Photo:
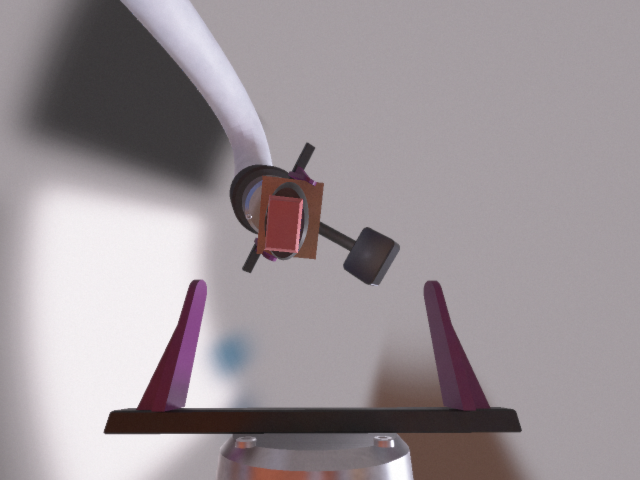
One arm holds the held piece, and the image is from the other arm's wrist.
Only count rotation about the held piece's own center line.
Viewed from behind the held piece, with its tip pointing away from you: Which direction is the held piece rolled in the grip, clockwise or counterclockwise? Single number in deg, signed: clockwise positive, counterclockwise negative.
21.9
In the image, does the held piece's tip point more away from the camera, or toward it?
Toward
